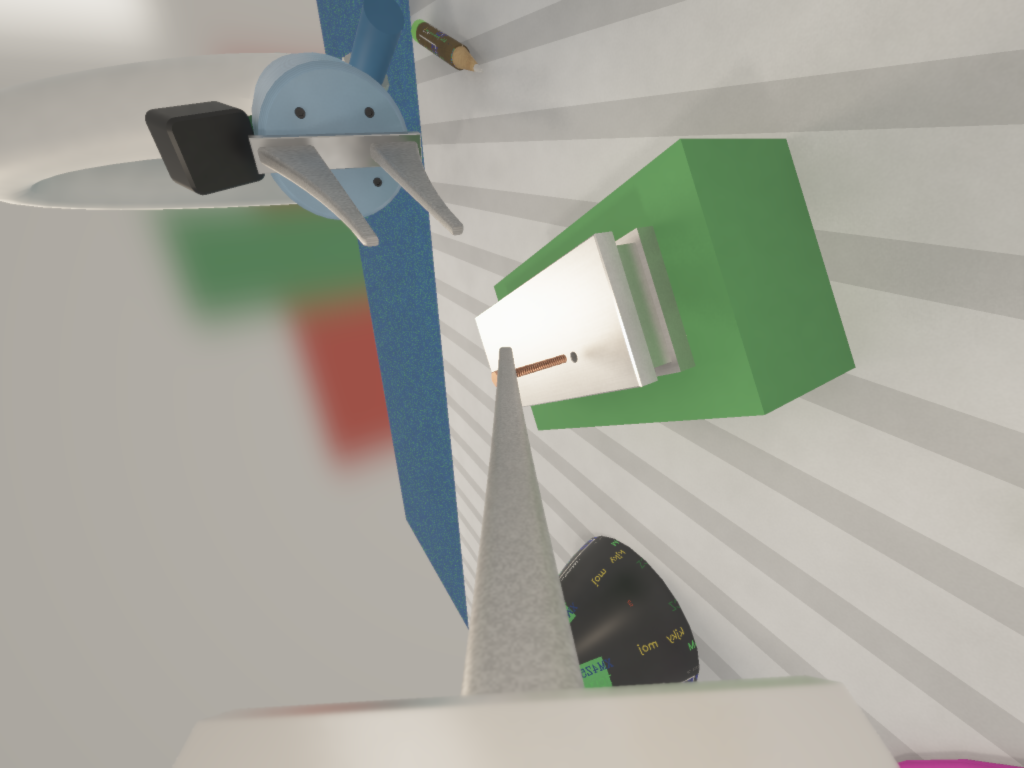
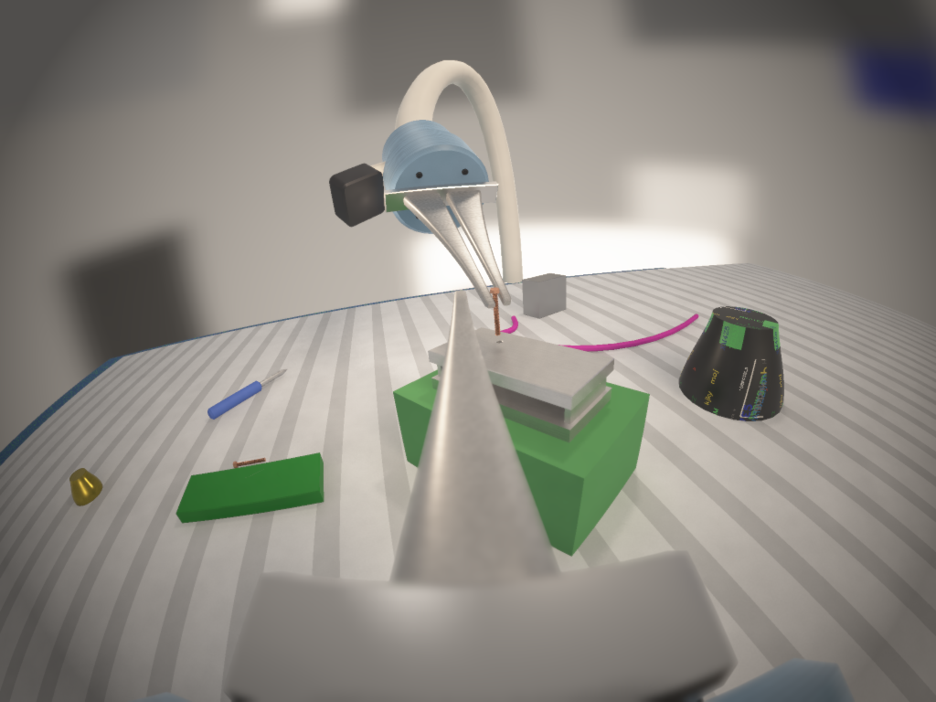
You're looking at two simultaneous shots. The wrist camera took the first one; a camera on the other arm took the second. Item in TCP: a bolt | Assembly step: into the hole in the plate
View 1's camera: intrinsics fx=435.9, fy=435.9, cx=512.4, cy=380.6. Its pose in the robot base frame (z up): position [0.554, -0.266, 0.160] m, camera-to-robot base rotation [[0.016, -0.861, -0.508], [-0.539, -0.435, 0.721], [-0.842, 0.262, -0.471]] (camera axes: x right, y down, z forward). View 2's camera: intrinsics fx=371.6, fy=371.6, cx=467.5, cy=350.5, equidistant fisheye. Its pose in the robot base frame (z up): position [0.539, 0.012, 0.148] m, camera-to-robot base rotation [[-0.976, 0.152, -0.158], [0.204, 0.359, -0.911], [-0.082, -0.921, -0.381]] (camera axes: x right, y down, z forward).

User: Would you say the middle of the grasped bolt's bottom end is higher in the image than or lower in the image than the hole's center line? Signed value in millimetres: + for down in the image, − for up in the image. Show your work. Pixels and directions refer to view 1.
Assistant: Tip at (564, 358), hole at (573, 357)
Gap along the axis ≈ 4.0 mm
Pushed straight in, it lands at (574, 355)
Its miss has a component of 1.4 px up in the image
Scale that way ≈ 3.09 px/mm
Offset = 1.4 / 3.09 = 0.5 mm
Answer: -0.5
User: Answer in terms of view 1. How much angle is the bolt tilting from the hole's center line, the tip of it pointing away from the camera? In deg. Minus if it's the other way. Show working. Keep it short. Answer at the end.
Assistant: Tip at (564, 358)
20 mm back along its center line: (512, 374)
If it were straight, that would be at (511, 374)
The difference has a component of 0.6 px towards the camera
At about 1.59 px/mm, that's 0.6 / 1.59 = 0.4 mm
Its tail end leans asin(0.4 / 20) = 1° that way, so its tip points away from the camera
Answer: 1
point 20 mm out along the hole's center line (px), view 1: (522, 372)
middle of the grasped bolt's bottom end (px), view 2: (497, 334)
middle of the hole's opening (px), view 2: (499, 341)
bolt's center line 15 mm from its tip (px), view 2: (495, 308)
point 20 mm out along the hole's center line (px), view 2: (497, 306)
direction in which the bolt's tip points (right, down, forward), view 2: [0.09, 0.92, 0.37]
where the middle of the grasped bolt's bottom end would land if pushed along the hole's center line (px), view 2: (498, 341)
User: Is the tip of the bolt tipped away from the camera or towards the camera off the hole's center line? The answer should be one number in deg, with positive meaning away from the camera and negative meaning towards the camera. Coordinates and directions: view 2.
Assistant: -1
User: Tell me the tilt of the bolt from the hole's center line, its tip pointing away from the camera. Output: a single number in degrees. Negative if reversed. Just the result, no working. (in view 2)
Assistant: -1
